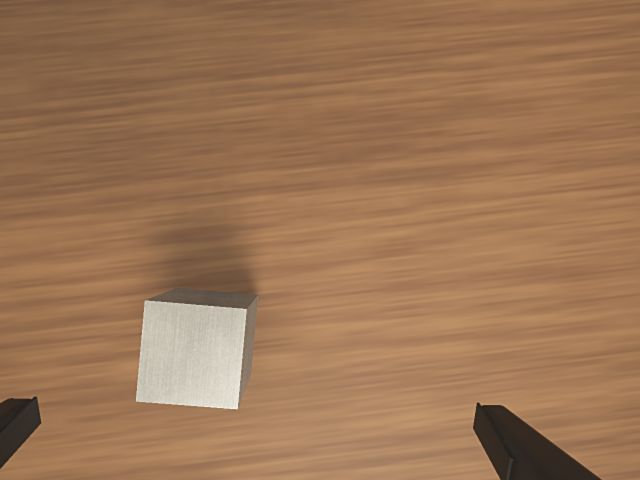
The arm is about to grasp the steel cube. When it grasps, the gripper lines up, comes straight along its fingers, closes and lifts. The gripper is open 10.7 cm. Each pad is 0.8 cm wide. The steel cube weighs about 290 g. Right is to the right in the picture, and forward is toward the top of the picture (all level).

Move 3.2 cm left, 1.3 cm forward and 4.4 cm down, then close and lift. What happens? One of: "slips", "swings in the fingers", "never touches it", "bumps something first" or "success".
success
